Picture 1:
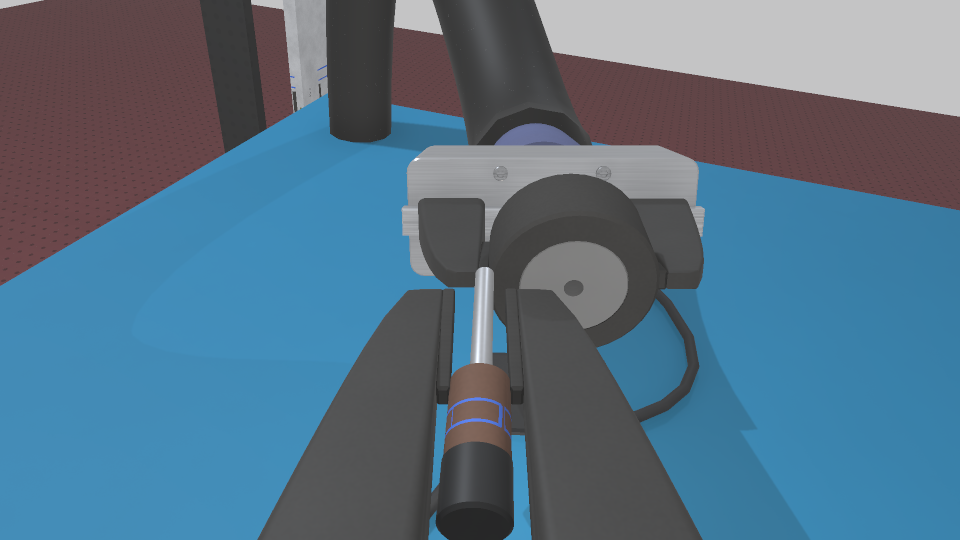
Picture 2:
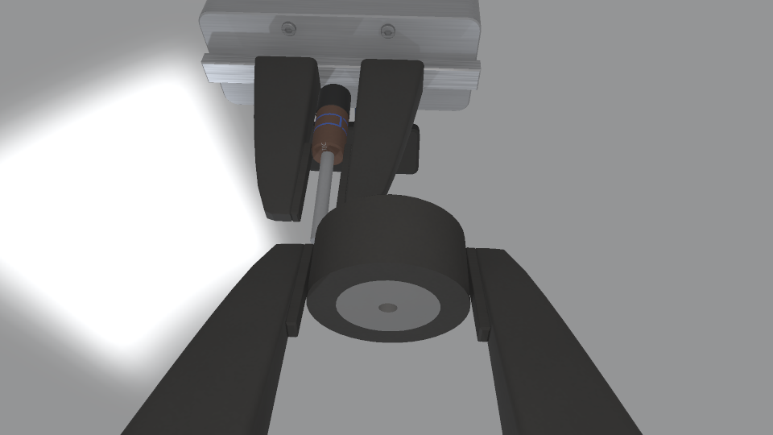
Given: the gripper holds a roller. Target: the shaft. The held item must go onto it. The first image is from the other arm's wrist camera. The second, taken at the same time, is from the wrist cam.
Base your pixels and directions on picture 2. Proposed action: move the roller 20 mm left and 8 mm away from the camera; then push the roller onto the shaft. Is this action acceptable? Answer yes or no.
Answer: No. Tilt the roller's back end 3° away from the camera, pivoting on its leading end. Then make that move, and guide it straight on.
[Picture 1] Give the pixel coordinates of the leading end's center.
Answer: (573, 288)
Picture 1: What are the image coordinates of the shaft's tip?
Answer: (484, 274)
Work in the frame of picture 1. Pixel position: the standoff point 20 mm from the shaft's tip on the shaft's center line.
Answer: (486, 225)
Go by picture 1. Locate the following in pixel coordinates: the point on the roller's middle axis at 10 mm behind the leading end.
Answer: (569, 264)
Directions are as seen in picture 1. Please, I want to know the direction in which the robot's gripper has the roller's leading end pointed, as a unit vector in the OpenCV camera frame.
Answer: [-0.03, 0.55, -0.84]
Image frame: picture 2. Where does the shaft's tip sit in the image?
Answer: (317, 241)
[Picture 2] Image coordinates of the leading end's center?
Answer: (390, 241)
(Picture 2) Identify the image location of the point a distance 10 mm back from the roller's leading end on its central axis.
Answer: (389, 273)
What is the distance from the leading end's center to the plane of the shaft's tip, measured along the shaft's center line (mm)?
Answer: 3
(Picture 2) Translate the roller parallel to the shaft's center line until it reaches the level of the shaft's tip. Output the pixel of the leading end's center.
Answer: (390, 230)
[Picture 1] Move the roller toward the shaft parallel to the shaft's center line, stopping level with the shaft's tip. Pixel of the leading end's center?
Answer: (575, 297)
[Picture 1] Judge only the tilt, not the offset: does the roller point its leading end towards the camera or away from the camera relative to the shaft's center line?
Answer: towards
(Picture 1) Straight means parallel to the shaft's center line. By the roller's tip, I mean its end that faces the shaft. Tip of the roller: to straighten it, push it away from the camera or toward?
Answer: Away
